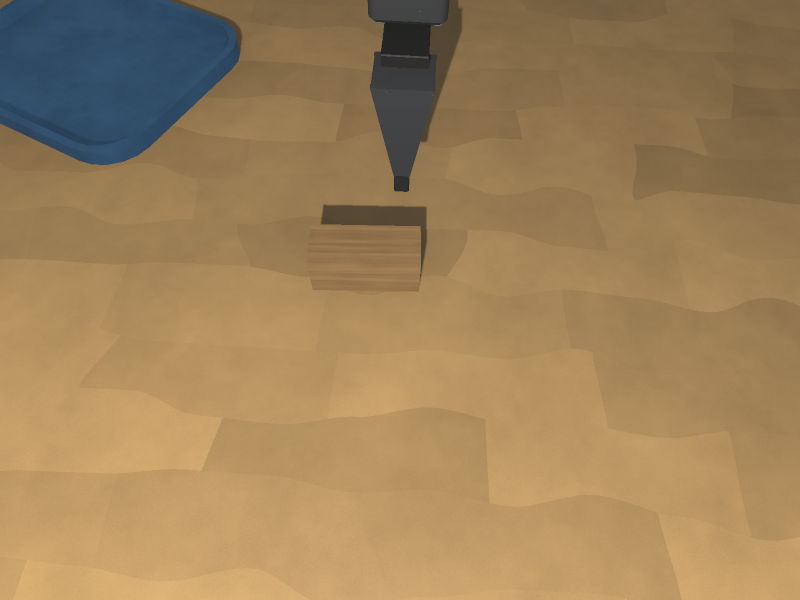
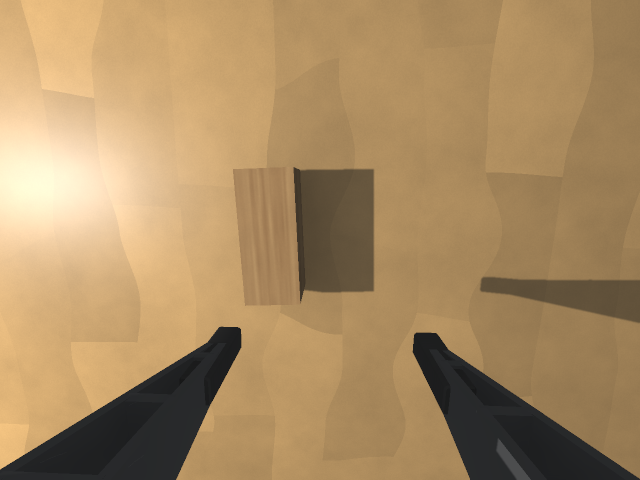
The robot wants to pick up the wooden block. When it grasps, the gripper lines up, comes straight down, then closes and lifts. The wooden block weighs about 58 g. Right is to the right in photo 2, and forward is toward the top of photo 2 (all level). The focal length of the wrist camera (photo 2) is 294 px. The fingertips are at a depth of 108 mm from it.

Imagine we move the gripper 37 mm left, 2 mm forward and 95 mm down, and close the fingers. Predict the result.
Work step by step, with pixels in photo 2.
Open fingertips: [229, 262] and [320, 264]
Their height above the table: 5 mm
Way in: clear.
The fingers overlap it by 32 mm from their tips.
Width at the pads: 32 mm
Once gripped, the pads press on it head-on.
Weight: about 58 g
Center of mass: [274, 234], 23 mm horizontally from the middle of where it's gripped
The pads can hold that.
Answer: It's held firmly, and lifts cleanly.

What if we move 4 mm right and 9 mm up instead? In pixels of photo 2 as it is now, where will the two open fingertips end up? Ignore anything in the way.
[246, 351] and [432, 356]

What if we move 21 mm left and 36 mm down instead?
[221, 299] and [348, 302]

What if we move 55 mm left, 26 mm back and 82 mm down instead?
[198, 308] and [292, 310]

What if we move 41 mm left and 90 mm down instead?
[221, 267] and [314, 270]

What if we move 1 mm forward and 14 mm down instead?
[251, 318] and [403, 322]

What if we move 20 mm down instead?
[255, 314] and [400, 318]

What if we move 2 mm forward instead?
[241, 332] and [413, 337]

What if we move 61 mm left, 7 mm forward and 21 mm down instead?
[120, 296] and [260, 300]
